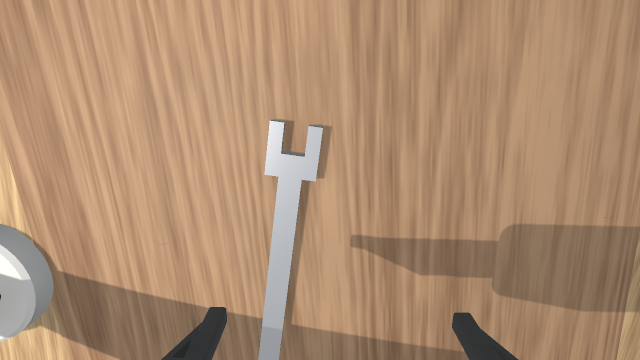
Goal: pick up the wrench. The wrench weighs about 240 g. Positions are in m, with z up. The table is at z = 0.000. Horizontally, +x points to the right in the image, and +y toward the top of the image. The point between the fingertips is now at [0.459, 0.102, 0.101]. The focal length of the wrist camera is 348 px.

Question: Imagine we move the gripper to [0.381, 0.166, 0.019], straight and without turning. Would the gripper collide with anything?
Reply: No.

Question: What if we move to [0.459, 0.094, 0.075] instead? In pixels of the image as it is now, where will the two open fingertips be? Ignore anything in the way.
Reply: [241, 296] and [432, 300]
